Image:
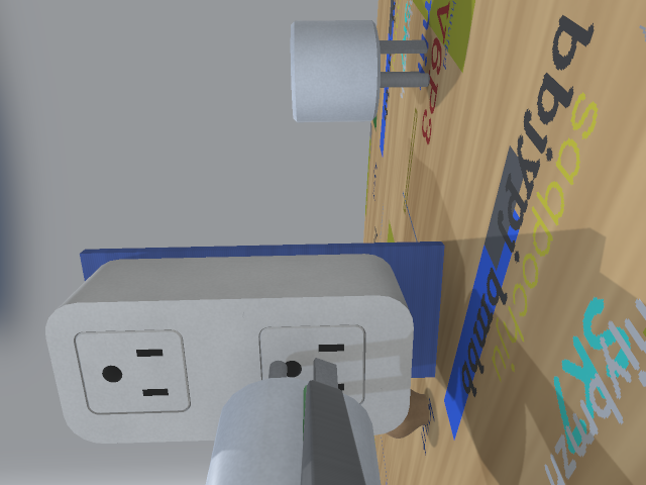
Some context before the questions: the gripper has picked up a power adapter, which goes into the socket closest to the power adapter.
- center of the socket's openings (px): [313, 368]
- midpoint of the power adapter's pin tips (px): [298, 372]
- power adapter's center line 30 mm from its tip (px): [295, 466]
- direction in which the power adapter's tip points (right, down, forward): [-0.02, -0.46, 0.89]
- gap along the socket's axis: 1.4 mm
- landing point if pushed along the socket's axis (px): [298, 369]
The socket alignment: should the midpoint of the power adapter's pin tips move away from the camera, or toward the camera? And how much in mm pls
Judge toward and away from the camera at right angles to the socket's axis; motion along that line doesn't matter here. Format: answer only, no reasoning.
toward, 0.4 mm
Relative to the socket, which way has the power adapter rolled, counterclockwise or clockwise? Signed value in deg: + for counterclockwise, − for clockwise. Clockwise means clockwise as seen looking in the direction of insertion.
-25
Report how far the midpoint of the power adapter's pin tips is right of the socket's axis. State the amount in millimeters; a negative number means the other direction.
-4.1
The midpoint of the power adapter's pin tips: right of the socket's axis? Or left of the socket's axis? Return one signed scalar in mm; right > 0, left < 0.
-4.1
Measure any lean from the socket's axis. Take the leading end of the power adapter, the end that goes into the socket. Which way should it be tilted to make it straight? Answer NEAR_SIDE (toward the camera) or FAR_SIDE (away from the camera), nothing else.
FAR_SIDE
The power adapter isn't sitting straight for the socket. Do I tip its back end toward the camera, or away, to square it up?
Toward
